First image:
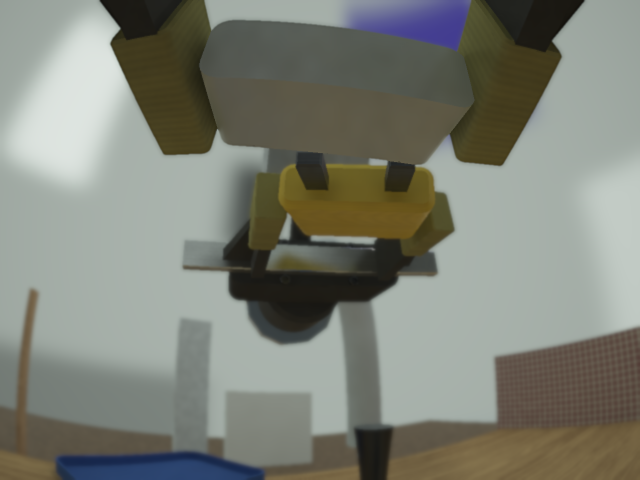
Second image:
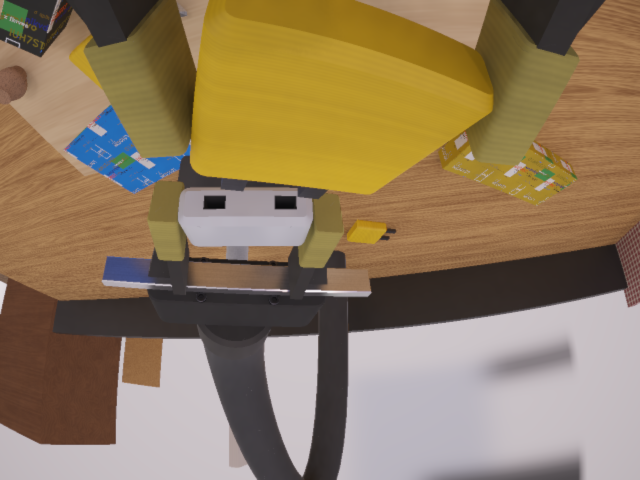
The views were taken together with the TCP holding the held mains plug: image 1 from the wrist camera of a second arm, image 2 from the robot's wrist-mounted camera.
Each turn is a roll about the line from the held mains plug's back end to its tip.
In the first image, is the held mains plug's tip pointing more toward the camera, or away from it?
Toward
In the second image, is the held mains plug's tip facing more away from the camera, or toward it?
Away
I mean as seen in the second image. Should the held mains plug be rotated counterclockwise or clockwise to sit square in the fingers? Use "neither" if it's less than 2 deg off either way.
Clockwise
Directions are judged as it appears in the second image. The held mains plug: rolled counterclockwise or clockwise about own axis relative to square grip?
Counterclockwise
